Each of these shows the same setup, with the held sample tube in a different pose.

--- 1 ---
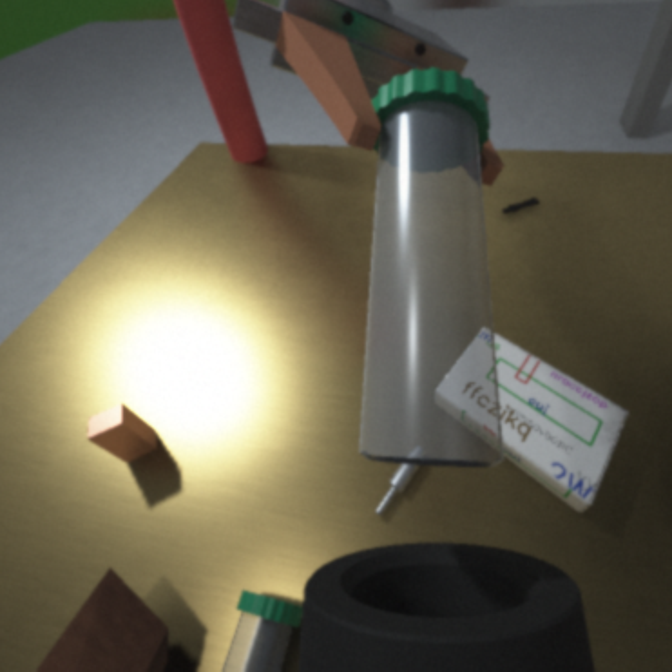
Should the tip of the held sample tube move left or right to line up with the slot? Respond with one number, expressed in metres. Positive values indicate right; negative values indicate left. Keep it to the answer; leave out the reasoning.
+0.0002
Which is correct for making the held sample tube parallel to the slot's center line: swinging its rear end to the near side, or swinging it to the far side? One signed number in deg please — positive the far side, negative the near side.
-1
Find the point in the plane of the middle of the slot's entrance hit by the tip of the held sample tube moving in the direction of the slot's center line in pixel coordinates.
[436, 575]
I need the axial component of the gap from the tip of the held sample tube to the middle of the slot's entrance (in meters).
0.0170 m

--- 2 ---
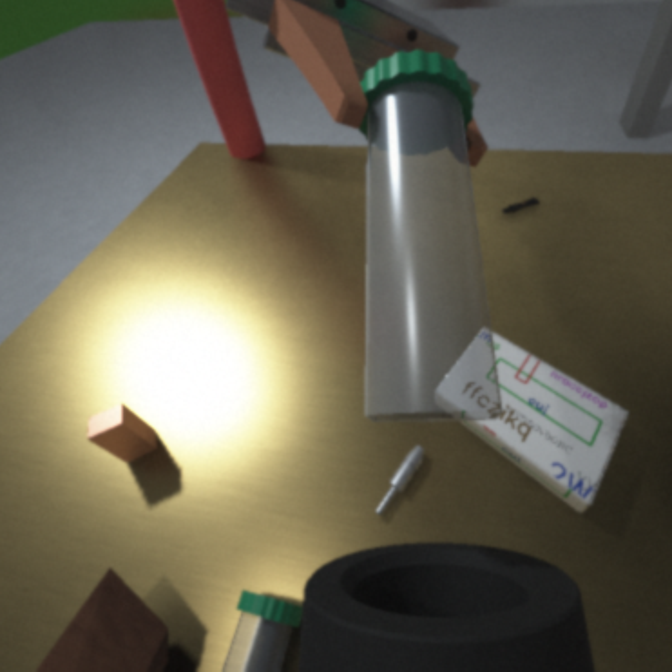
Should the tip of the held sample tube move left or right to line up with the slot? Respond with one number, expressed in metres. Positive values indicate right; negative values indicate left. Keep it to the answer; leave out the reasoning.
-0.0009
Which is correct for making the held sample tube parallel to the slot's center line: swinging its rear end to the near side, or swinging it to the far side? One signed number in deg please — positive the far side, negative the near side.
0
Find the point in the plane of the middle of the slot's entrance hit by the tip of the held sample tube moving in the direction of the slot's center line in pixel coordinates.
[442, 574]
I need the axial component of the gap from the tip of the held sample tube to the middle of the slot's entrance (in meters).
0.0241 m

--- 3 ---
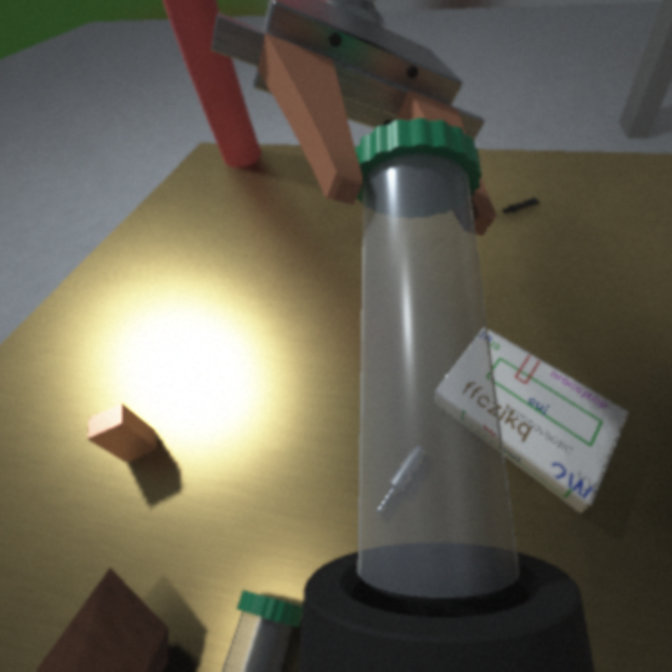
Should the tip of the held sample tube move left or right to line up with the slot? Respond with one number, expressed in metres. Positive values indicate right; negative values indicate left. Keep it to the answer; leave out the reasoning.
0.0000
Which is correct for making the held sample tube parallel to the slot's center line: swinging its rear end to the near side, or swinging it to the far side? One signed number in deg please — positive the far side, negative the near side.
0
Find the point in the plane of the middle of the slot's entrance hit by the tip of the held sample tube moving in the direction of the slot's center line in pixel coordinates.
[437, 575]
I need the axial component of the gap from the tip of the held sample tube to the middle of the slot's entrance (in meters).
0.0002 m

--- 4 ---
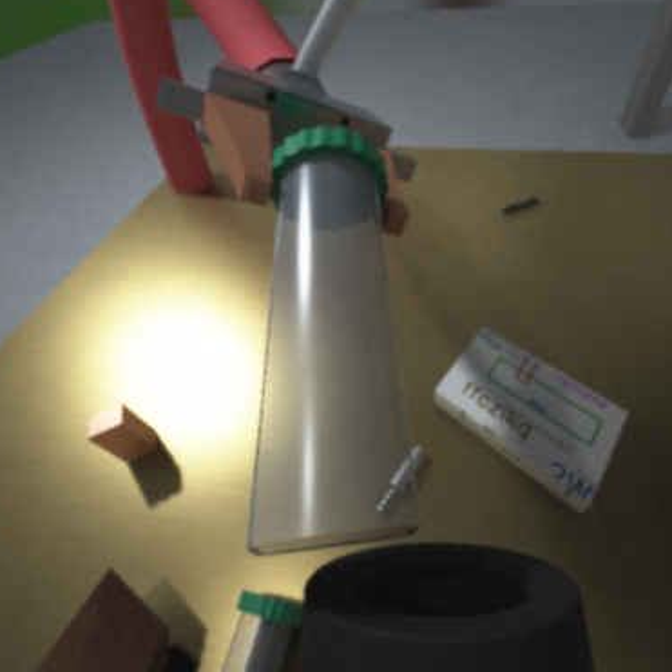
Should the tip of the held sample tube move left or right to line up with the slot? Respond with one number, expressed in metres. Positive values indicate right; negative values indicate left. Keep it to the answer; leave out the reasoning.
+0.0165
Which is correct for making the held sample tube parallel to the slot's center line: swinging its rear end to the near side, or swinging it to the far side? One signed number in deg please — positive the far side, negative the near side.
-12
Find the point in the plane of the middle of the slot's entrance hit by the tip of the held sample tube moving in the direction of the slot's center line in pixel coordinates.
[335, 597]
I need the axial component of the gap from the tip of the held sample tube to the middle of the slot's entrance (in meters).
0.0063 m

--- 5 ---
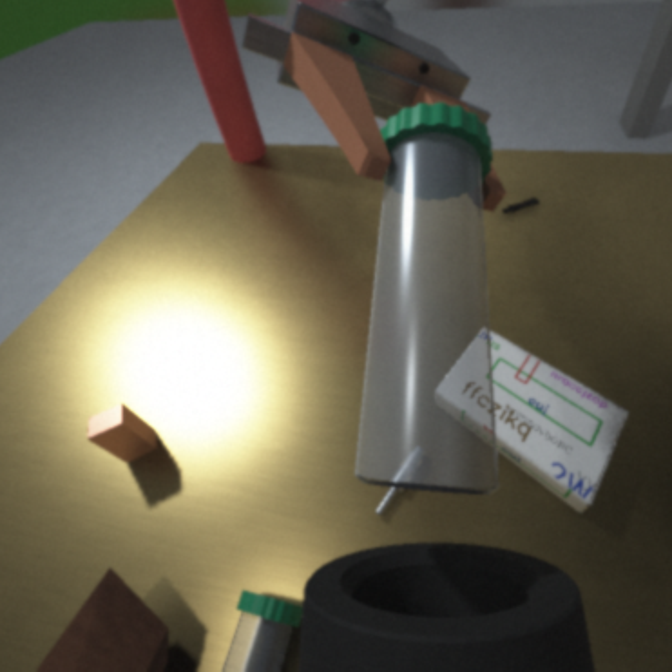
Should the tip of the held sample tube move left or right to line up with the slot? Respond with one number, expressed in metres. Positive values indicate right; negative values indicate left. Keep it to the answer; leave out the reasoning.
+0.0014
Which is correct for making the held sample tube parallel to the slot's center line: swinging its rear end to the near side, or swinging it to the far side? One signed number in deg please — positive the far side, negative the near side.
-4
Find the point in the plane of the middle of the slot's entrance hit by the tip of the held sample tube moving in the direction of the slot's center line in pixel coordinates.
[429, 571]
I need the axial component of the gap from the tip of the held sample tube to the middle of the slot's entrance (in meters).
0.0126 m
